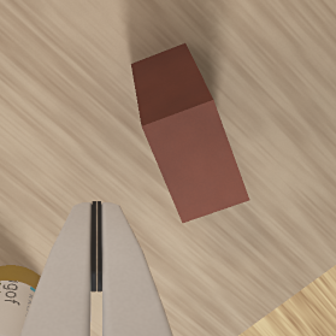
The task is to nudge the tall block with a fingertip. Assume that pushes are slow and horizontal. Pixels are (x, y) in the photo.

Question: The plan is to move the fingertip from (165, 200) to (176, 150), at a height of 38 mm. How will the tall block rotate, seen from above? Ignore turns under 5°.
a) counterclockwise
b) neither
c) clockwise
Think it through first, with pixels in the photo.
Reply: In the photo, it goes mostly up.
The center of mass is at (184, 124).
The push's line passes through the center of mass.
Pushing up, through the center of mass, slides it with almost no turn.
Answer: b
